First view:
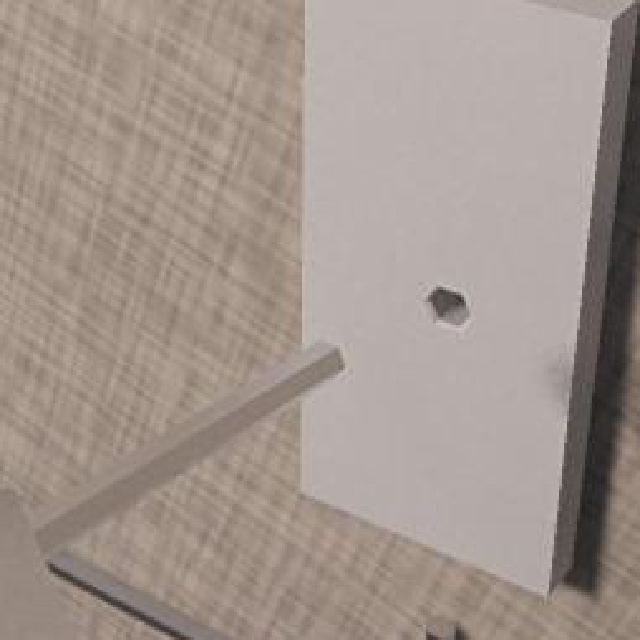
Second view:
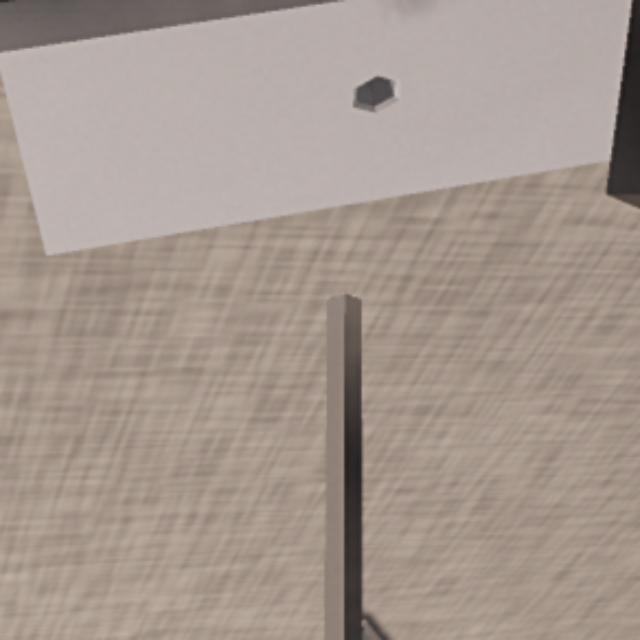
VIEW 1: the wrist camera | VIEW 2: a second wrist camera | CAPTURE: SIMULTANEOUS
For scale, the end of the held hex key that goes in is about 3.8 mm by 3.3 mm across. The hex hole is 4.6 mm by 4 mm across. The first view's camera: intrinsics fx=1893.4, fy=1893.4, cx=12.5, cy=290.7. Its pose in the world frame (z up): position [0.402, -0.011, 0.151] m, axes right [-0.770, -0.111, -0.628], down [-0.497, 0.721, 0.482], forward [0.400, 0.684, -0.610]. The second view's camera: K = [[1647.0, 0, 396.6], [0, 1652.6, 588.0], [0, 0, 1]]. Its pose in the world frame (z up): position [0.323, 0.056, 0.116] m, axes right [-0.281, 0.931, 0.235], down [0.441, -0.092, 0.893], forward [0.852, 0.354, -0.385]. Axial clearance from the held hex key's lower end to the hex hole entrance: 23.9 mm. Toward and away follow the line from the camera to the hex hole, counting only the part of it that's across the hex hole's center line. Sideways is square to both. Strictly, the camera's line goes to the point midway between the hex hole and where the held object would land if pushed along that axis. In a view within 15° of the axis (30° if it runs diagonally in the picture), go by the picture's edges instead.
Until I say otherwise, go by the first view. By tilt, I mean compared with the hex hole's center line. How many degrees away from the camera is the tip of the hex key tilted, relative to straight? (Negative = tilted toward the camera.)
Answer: 10.9°

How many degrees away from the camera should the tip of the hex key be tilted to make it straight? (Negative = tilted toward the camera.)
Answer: -10.9°

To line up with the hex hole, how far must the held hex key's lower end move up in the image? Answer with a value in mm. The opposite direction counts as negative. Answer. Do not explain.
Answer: -4.7

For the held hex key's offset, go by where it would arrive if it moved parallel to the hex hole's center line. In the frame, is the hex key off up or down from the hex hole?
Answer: up

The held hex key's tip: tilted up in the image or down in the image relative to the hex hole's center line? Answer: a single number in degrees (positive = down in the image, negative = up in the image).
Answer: 7.1

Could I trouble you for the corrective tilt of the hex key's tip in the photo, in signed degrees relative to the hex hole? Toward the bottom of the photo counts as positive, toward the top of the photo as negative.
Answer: -7.1°

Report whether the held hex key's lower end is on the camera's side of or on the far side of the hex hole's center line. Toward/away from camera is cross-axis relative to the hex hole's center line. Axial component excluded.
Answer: camera's side

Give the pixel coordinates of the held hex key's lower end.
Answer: [328, 359]

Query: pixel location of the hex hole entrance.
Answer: [448, 309]

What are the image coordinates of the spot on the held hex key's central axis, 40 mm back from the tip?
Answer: [61, 521]

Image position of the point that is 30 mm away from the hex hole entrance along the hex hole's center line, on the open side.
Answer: [290, 468]

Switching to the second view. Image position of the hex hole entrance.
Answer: [376, 94]

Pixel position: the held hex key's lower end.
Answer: [344, 303]

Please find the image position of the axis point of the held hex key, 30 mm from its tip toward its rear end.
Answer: [343, 591]

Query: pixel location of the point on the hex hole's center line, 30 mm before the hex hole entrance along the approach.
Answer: [449, 341]

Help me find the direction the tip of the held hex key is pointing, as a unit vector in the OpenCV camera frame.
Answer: [-0.01, -0.91, 0.40]

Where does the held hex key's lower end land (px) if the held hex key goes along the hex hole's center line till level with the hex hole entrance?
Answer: [291, 106]

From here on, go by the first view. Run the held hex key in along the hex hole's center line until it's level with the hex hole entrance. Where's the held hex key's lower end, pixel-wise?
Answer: [454, 238]
